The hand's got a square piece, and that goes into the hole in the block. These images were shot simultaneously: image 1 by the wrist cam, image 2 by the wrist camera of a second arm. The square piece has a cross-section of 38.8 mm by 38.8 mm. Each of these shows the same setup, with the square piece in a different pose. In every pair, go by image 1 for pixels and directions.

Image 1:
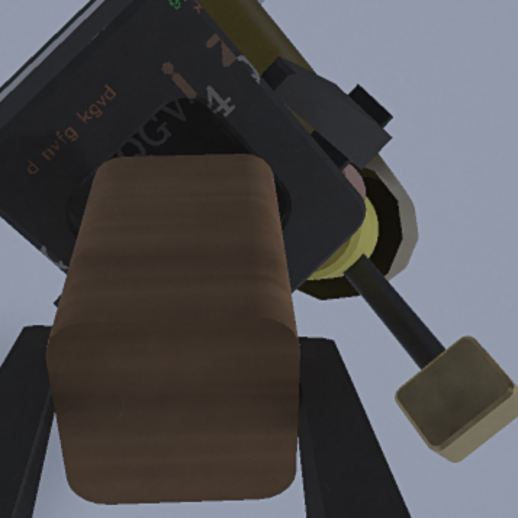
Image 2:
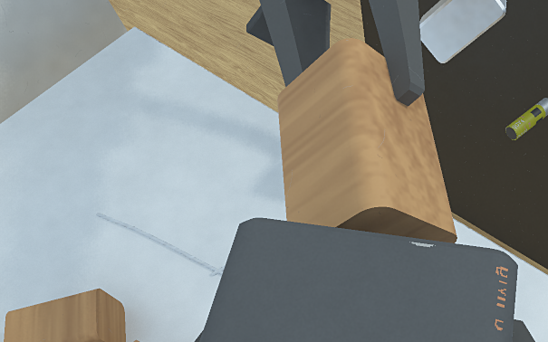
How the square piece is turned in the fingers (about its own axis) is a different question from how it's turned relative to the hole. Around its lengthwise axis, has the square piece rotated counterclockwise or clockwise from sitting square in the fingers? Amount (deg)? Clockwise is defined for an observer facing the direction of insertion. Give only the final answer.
5 degrees counterclockwise
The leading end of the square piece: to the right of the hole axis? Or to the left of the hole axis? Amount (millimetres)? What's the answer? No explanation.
1.7 mm left
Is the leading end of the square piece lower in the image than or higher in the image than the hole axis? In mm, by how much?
2.5 mm lower
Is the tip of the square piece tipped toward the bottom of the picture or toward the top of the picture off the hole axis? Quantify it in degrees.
12 degrees up
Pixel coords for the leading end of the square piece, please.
[187, 235]
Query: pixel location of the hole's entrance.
[183, 210]
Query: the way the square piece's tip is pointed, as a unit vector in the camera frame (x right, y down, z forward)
[-0.03, -0.51, 0.86]
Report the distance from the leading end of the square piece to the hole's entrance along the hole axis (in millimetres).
10.7

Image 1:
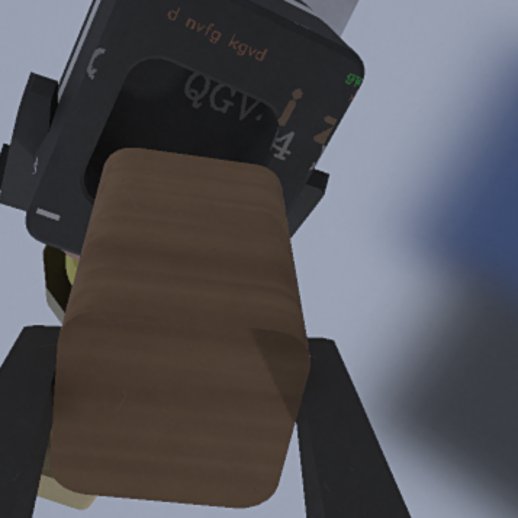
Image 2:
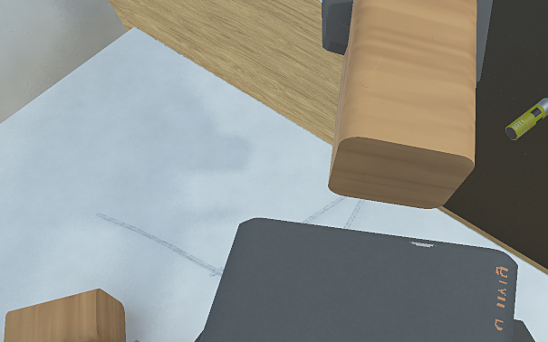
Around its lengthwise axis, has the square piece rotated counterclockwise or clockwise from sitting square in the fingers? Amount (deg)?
5 degrees clockwise
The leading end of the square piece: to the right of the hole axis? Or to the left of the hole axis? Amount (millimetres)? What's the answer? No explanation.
3.6 mm left
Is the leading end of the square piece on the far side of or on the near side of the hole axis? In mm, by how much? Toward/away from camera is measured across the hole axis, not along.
4.6 mm to the far side
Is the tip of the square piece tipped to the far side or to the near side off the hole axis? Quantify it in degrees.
0 degrees
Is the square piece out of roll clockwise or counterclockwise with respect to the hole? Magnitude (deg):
17 degrees counterclockwise
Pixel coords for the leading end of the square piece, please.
[185, 234]
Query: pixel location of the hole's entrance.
[182, 156]
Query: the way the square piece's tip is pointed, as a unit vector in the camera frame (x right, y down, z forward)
[-0.03, -0.51, 0.86]
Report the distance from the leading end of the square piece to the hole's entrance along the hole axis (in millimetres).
32.8

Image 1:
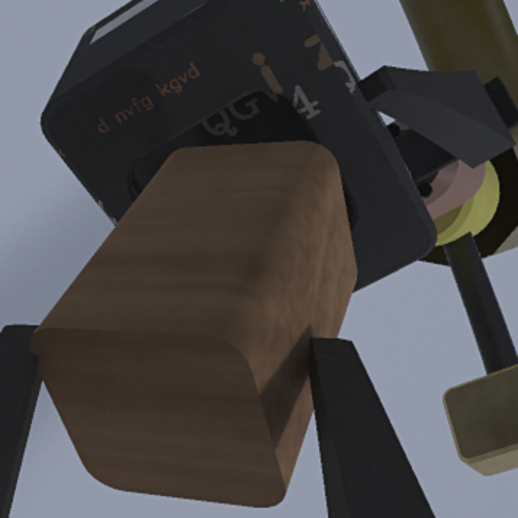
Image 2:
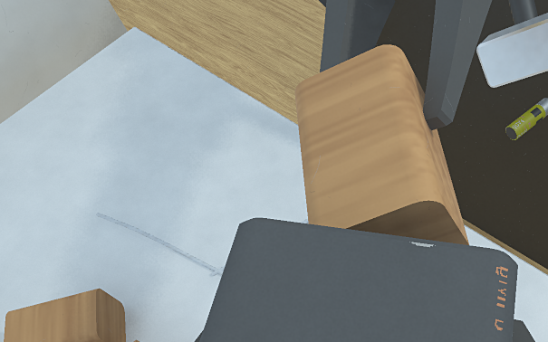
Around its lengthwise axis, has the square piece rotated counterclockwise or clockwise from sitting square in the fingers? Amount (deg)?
18 degrees counterclockwise
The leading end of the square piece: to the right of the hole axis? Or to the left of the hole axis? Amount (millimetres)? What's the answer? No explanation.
3.6 mm right
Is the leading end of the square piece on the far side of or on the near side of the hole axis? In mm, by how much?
0.4 mm to the far side
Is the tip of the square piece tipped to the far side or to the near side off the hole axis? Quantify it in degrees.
5 degrees to the near side
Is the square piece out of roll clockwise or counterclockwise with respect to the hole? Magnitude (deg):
19 degrees clockwise
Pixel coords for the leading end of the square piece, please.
[261, 222]
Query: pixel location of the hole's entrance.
[244, 199]
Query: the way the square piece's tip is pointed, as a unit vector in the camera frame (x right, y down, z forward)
[0.31, -0.57, 0.76]
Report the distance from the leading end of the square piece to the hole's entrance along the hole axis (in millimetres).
11.0

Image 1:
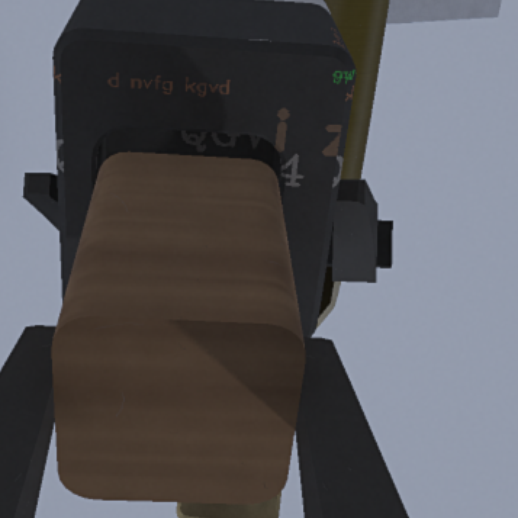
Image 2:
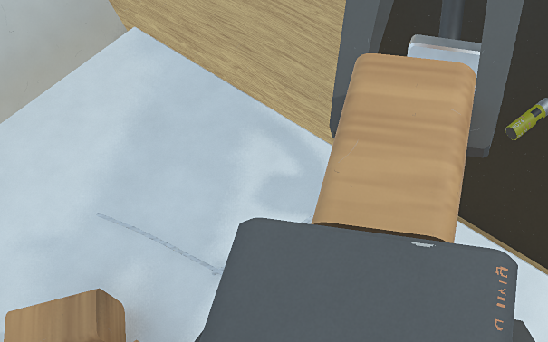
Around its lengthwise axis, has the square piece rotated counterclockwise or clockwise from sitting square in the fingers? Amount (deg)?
0 degrees
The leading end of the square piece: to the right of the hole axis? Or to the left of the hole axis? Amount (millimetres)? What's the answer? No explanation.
0.0 mm
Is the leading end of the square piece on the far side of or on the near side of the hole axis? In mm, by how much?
0.0 mm
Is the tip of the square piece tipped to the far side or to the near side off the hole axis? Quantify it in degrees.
0 degrees
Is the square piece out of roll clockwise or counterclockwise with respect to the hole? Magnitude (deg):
0 degrees
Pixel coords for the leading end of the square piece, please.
[186, 234]
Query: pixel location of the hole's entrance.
[187, 216]
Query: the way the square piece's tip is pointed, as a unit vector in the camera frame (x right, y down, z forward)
[-0.03, -0.51, 0.86]
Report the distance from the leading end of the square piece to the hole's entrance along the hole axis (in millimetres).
8.7

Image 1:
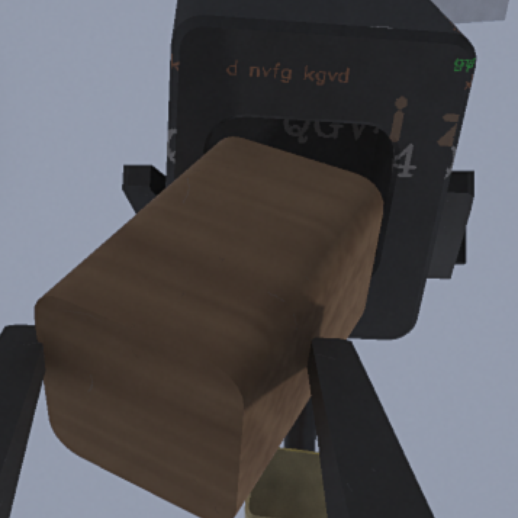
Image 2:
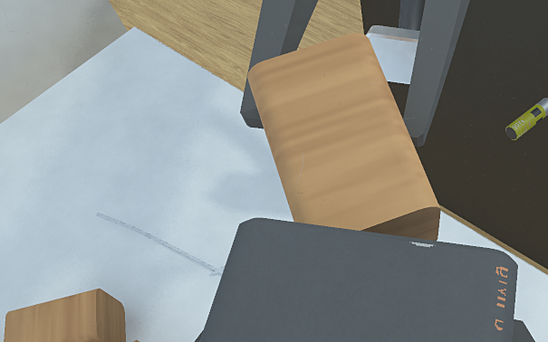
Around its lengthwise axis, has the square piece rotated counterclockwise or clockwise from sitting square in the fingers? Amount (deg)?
2 degrees counterclockwise
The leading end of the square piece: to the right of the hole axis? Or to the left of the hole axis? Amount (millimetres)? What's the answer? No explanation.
2.3 mm left
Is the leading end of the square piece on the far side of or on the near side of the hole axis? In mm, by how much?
0.6 mm to the near side
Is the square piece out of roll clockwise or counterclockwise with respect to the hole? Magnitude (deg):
0 degrees
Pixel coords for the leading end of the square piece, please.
[289, 232]
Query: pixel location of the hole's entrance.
[295, 207]
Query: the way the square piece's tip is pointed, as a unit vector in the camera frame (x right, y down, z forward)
[0.47, -0.52, 0.71]
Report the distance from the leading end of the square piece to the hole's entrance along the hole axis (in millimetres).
11.7
